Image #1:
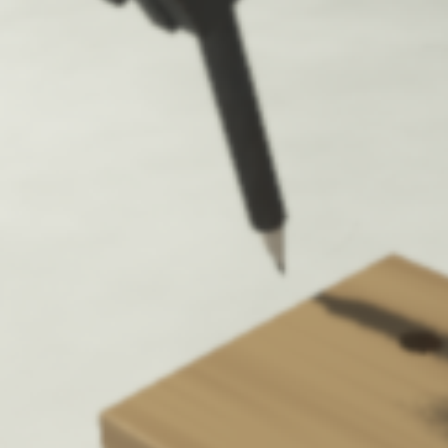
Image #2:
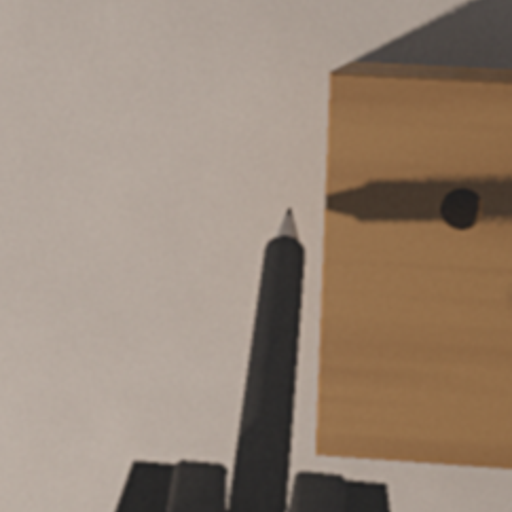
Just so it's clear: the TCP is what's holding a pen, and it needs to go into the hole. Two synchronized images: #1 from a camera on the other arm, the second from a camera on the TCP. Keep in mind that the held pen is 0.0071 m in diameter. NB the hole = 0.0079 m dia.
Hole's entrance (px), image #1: x=419, y=342
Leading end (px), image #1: x=282, y=274
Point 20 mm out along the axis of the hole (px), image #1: x=426, y=239
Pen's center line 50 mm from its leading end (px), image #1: x=225, y=60
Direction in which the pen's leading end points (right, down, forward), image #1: [0.19, 0.58, 0.79]
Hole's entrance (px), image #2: x=461, y=209
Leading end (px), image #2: x=289, y=209
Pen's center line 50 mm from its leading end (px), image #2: x=269, y=397
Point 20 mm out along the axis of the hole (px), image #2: x=468, y=232
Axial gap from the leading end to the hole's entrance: 2.2 mm
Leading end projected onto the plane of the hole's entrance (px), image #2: x=291, y=207
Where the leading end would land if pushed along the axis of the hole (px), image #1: x=283, y=284

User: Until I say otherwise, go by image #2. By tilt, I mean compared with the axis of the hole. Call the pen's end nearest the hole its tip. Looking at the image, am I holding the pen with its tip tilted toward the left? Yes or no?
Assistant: Yes

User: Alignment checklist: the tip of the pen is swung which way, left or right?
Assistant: left

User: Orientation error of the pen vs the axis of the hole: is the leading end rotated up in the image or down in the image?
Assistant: Up
